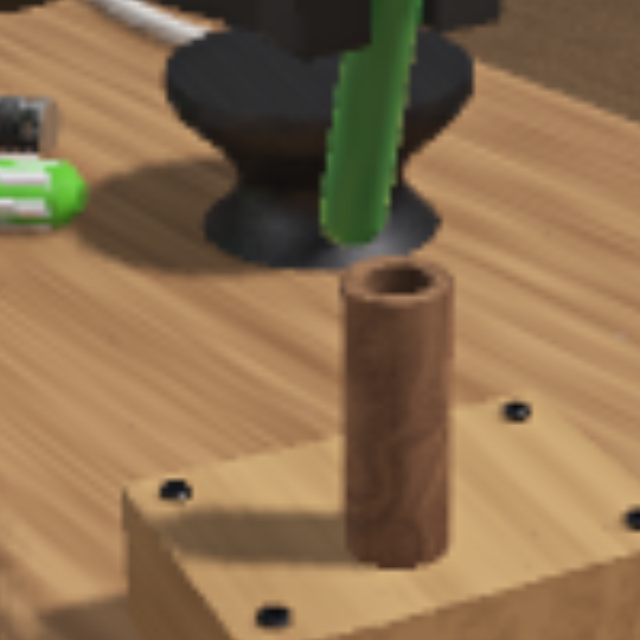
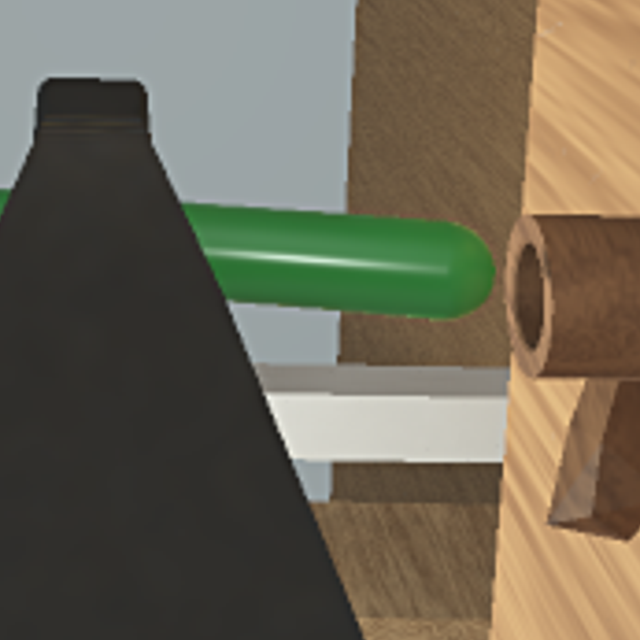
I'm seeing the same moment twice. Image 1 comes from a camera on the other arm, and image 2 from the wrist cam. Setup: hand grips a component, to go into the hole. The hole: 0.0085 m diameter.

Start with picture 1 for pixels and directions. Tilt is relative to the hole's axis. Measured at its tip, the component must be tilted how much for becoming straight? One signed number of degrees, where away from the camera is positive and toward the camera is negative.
-9°
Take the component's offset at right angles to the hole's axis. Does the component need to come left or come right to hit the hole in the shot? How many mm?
Right, 5 mm
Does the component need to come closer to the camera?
Yes.
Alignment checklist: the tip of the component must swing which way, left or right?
right
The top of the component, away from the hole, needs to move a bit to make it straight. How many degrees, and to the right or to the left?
8° to the left
